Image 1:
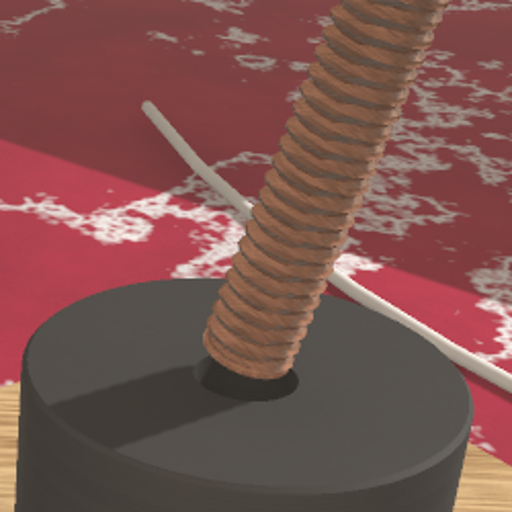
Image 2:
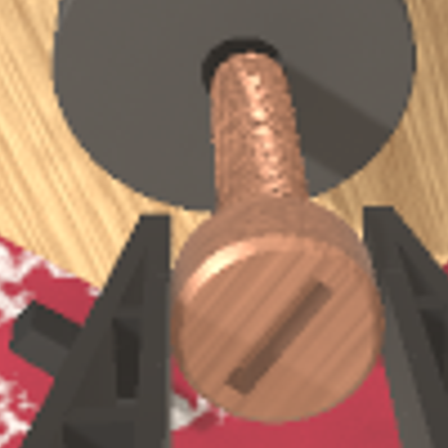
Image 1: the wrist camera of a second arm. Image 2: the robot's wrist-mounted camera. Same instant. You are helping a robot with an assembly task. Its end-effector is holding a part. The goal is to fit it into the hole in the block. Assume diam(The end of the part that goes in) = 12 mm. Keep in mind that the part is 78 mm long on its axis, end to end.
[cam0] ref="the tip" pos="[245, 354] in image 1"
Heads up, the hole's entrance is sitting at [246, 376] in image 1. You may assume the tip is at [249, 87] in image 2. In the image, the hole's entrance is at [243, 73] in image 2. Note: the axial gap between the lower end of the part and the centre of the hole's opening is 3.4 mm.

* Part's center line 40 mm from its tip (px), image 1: [369, 53]
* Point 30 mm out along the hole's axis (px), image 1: [276, 144]
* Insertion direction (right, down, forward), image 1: [-0.08, 0.83, 0.55]
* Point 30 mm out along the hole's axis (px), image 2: [250, 190]
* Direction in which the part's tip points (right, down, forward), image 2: [-0.02, -0.42, 0.91]
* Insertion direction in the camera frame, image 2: [-0.02, -0.62, 0.78]
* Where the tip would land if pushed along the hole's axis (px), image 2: [248, 75]
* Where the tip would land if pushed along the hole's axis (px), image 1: [242, 378]
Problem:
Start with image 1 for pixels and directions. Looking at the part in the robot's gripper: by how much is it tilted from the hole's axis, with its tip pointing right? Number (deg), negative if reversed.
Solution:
-14
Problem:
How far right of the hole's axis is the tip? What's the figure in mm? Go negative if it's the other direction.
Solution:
-0.5
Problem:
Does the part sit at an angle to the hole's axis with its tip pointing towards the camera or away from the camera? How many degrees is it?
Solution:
Away, 2°
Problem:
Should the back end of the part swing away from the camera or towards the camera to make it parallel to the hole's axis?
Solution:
Away
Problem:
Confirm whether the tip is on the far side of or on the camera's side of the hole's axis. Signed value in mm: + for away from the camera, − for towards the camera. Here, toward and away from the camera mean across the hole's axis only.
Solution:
-0.7
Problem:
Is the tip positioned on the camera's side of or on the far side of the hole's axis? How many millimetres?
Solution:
Camera's side, 0.7 mm
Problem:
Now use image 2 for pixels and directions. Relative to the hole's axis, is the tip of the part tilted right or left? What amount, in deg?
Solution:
Left, 1°
